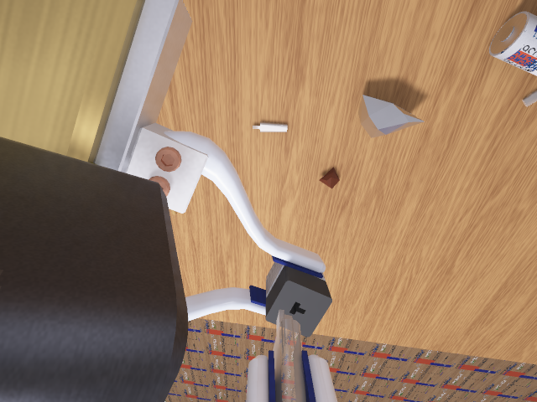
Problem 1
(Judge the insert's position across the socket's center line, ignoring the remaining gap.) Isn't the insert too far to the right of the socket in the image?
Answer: No
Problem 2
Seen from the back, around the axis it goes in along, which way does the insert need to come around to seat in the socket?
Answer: Clockwise
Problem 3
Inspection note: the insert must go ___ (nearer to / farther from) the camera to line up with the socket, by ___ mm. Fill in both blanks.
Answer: Farther from, 6 mm
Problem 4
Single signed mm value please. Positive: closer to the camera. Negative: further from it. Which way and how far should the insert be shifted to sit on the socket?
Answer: -6
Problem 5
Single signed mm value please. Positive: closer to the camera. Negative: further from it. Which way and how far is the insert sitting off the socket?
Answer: 6
